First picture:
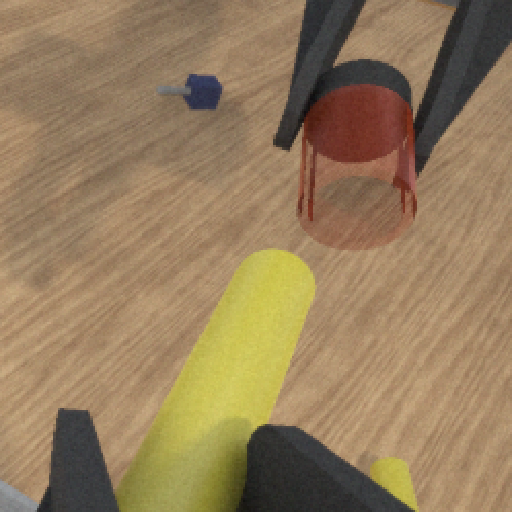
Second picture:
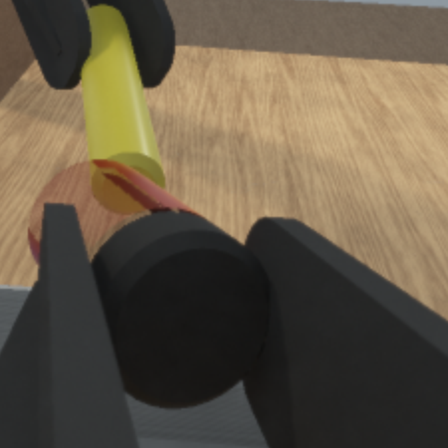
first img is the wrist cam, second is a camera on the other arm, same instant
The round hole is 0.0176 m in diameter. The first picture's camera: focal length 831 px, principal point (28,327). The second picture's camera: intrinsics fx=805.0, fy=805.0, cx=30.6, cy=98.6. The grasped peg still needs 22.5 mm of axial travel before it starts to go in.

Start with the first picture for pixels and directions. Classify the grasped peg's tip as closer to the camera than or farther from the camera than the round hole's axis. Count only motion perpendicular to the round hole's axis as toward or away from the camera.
closer
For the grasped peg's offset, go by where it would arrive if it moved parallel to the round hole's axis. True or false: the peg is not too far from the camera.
True
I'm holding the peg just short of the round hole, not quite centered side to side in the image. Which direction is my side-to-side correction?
Rightward.
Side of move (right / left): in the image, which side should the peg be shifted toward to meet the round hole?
Right
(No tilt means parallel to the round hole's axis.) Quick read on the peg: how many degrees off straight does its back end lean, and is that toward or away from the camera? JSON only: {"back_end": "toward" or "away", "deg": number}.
{"back_end": "toward", "deg": 20.5}
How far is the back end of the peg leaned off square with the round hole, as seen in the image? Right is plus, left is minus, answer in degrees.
-7.5°
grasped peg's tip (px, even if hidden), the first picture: (276,280)
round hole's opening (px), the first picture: (355,210)
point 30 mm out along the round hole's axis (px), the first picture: (353,328)
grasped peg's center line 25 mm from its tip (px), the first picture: (244,349)
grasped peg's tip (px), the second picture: (129,189)
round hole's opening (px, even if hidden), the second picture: (95,227)
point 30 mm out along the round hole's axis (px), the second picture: (48,178)
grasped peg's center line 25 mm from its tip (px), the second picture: (118,126)
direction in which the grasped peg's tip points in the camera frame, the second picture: [-0.02, 0.44, -0.90]
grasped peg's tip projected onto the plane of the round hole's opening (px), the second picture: (177,226)
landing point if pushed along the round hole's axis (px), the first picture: (284,196)
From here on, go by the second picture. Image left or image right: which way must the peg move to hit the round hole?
Image left
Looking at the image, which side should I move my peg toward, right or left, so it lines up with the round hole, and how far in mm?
Left, 14 mm
